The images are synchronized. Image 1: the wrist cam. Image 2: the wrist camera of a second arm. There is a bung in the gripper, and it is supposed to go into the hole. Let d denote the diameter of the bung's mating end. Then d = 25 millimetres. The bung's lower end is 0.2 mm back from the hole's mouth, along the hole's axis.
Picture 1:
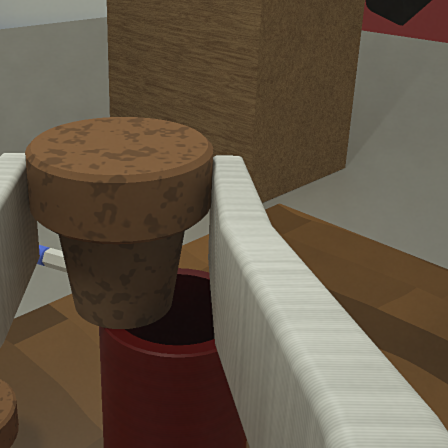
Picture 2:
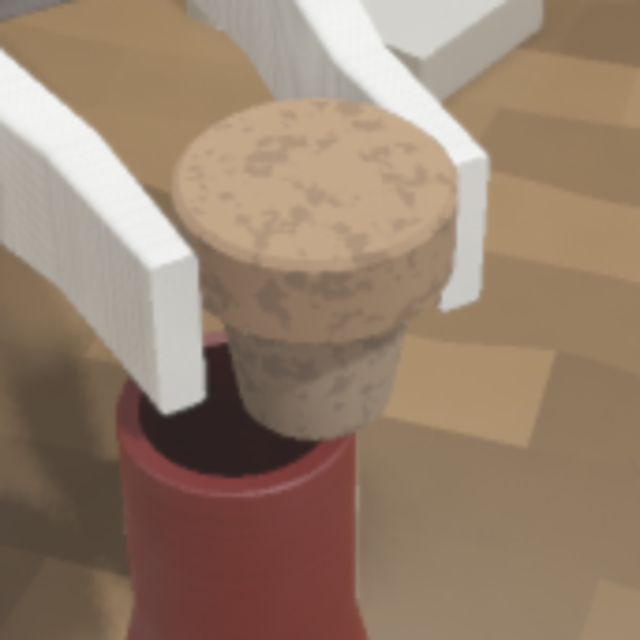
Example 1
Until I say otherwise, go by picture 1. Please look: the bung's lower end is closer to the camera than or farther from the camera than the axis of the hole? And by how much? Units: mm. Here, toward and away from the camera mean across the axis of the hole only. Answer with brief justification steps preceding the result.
Picture 1: leading end at [123, 300], hole at [176, 306]
Picture 2: leading end at [315, 386], hole at [235, 407]
Let g be the gap along the axis, d the offset away from picture 1's camera, and s the offset to the right in picture 1
s ≈ -11.0 mm
In picture 1 it looks 1.1 mm out along the axis: 0.84 g + 0.55 d + 0.03 s = 1.1
In picture 2 it looks 2.3 mm out along the axis: 0.73 g - 0.6 d - 0.32 s = 2.3
Solving: g = 0.2 mm, d = 2.3 mm
Answer: Farther, 2.3 mm

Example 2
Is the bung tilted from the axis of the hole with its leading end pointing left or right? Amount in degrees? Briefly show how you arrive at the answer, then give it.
Leading end at [123, 300]
30 mm back along its center line: [120, 165]
If it were straight, that would be at [120, 165]
The difference has a component of 0.0 px right
At about 5.28 px/mm, that's 0.0 / 5.28 = 0.0 mm
Its top leans asin(0.0 / 30) = 0° that way
Answer: 0°
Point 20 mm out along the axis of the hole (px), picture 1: [178, 218]
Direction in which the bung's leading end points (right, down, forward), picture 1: [-0.01, 0.93, 0.38]
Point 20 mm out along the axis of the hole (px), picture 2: [230, 289]
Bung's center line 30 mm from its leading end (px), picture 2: [314, 205]
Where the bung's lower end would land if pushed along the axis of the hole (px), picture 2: [315, 387]
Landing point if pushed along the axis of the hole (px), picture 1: [123, 301]

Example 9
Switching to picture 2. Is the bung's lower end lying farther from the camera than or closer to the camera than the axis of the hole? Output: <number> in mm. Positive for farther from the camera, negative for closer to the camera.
3.5

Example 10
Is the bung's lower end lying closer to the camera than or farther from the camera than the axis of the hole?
Farther

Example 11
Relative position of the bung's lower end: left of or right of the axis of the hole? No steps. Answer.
Right

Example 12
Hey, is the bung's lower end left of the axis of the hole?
No
